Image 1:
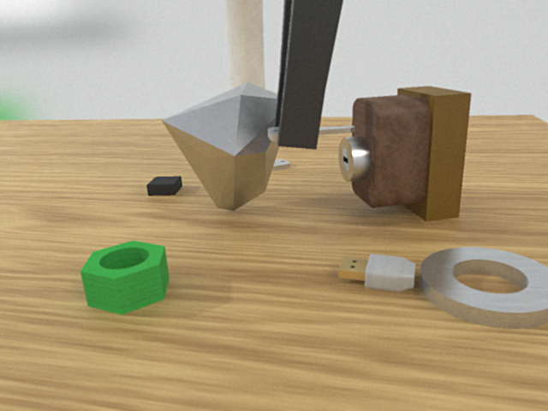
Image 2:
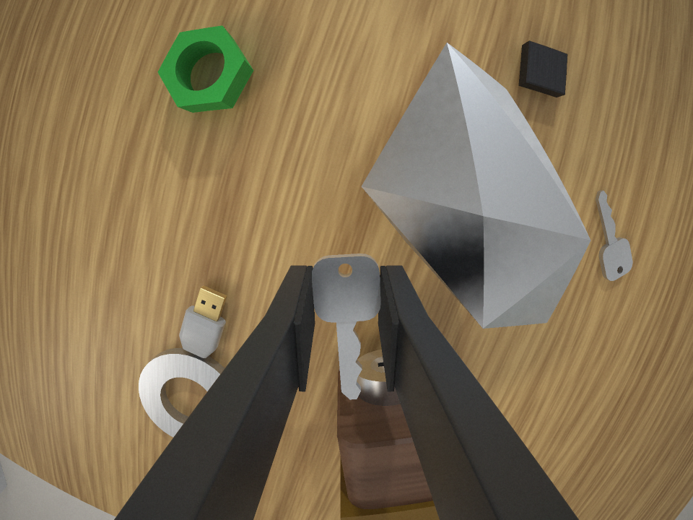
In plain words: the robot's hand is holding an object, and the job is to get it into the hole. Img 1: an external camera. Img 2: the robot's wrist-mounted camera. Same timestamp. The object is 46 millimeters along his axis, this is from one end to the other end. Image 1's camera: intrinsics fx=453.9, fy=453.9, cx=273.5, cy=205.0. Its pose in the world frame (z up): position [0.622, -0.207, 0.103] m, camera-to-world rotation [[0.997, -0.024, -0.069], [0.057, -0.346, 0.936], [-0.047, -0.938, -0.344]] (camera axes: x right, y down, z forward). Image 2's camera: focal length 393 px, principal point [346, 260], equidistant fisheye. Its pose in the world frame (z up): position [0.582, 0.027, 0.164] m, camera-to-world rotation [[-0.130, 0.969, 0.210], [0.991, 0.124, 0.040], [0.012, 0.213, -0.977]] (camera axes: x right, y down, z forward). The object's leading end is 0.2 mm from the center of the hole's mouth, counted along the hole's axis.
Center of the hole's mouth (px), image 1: [345, 159]
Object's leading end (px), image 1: [354, 128]
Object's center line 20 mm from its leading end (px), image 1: [317, 131]
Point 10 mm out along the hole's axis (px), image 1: [329, 161]
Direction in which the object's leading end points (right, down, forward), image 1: [0.99, -0.09, 0.11]
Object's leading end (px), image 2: [353, 397]
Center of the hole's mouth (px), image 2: [388, 363]
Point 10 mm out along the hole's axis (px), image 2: [385, 339]
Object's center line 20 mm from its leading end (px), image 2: [349, 341]
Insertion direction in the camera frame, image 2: [0.12, 0.97, 0.21]
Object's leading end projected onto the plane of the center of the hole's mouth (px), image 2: [353, 397]
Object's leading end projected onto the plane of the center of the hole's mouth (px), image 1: [354, 128]
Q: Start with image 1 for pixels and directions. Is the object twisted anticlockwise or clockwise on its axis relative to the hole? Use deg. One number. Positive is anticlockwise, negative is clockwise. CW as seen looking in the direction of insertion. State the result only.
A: -1.2
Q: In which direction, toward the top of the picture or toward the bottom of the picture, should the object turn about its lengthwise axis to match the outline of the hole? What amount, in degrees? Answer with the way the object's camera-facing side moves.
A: 1.2° up
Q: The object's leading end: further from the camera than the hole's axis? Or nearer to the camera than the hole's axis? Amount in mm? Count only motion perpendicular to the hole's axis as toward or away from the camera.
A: 18.0 mm nearer
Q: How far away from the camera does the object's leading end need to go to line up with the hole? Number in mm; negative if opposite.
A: 18.0
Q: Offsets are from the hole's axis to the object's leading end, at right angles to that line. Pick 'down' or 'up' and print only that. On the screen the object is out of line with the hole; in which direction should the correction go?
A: down
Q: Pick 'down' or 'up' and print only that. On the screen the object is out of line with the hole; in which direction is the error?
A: up
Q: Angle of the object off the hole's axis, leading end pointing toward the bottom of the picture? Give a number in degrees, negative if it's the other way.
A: 1.0
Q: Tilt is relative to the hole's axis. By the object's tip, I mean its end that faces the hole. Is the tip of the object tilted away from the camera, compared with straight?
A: No
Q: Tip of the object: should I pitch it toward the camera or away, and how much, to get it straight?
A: Away, 3.4°
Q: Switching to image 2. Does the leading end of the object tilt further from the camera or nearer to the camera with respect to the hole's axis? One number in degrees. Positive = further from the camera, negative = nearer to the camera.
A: 0.1
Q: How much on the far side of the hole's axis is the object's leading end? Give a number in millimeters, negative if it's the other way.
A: -20.8
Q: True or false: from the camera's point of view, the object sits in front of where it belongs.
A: True
